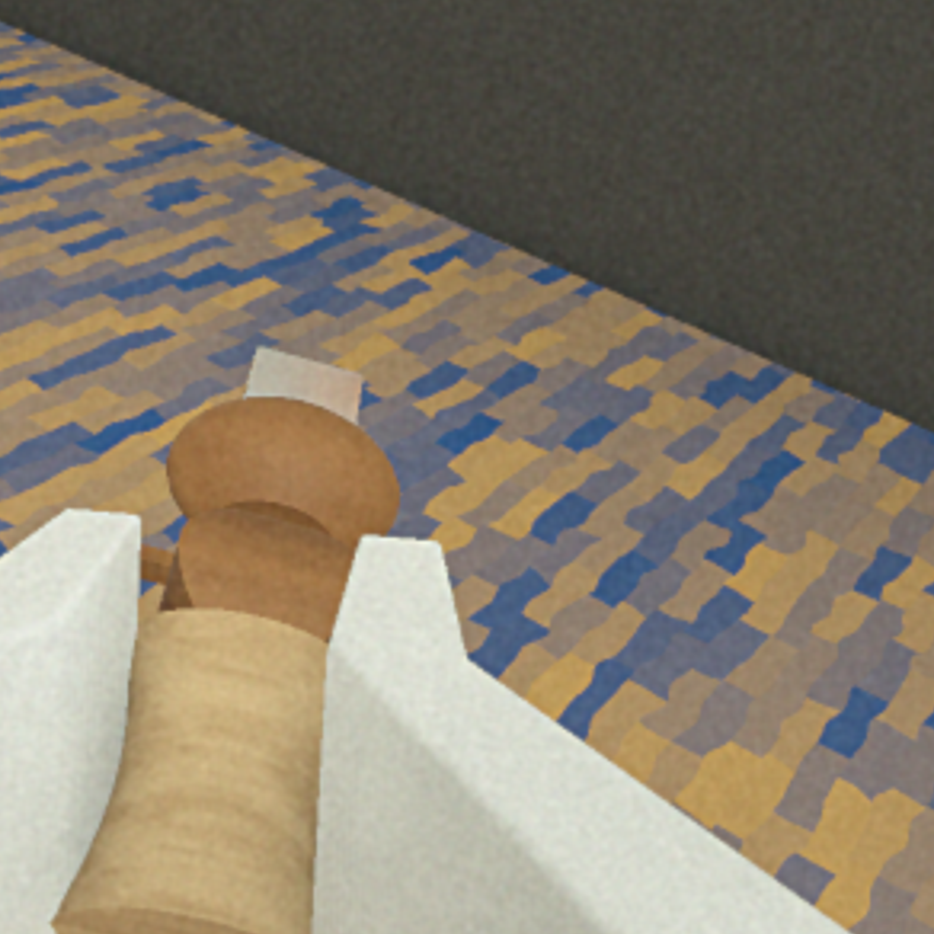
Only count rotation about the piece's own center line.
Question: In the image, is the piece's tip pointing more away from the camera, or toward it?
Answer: away
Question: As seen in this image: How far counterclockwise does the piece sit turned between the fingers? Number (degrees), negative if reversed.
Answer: -15
